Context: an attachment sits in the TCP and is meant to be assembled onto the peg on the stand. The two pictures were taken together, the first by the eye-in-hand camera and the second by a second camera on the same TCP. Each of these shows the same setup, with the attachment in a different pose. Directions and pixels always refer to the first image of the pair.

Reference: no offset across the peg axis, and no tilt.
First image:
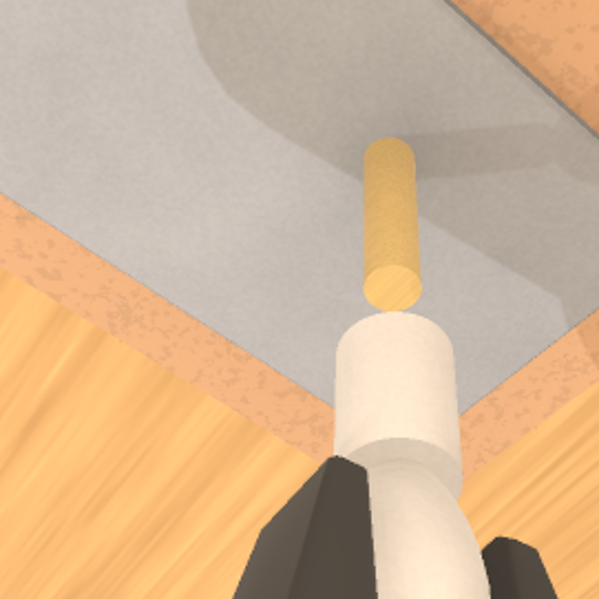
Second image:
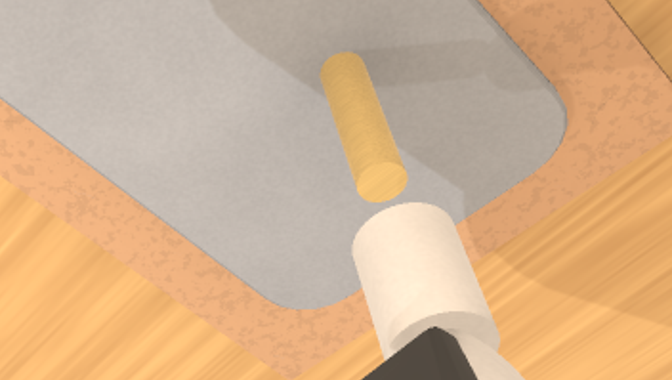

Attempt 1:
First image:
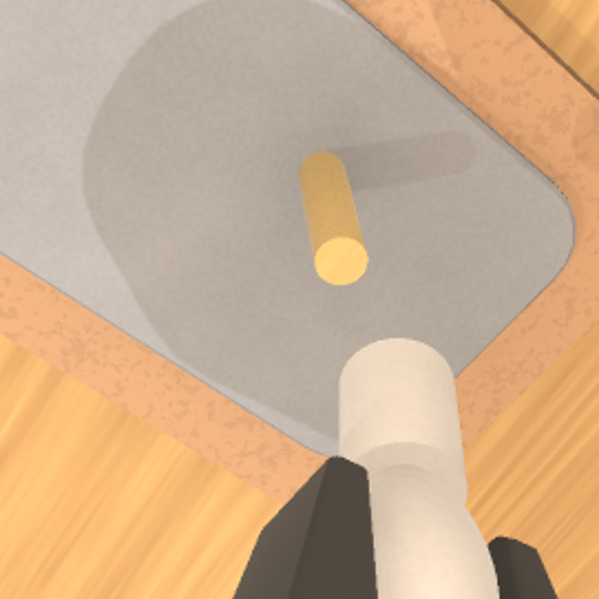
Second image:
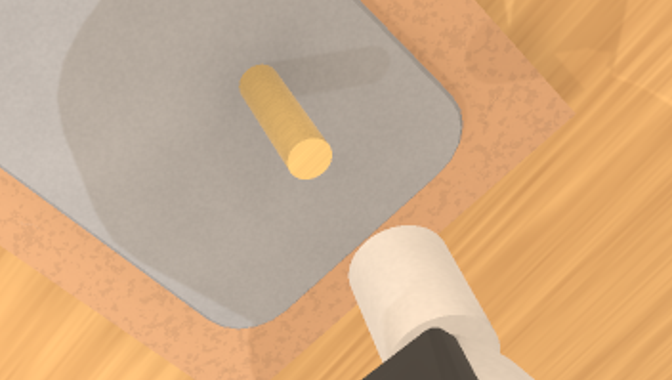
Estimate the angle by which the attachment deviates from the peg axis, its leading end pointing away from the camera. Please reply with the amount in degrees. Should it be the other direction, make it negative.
0

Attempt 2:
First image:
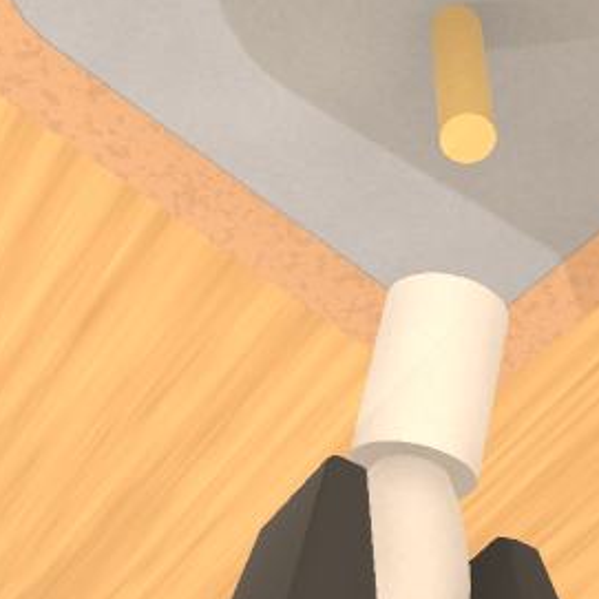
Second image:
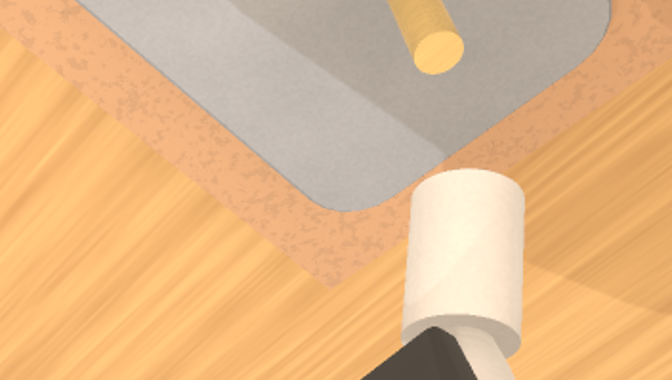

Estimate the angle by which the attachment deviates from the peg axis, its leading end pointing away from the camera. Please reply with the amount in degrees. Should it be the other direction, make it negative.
-18

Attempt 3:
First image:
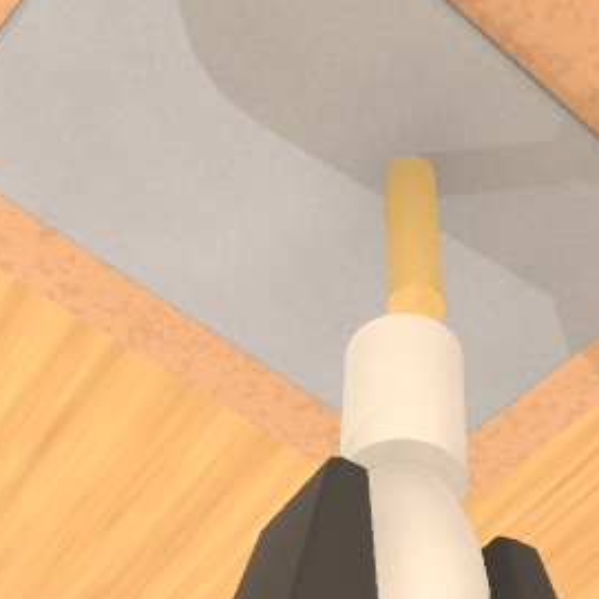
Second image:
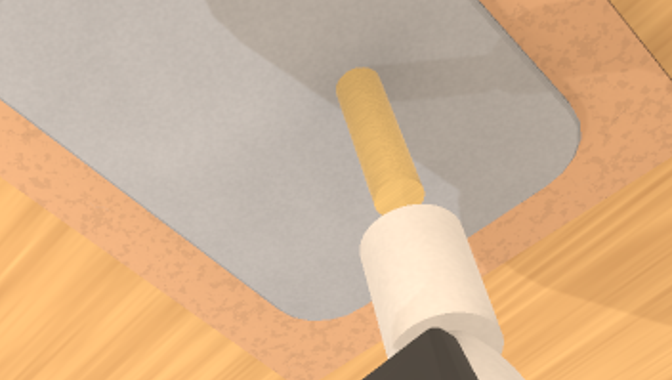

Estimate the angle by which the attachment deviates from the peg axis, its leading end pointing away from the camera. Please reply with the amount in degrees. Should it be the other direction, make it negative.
0
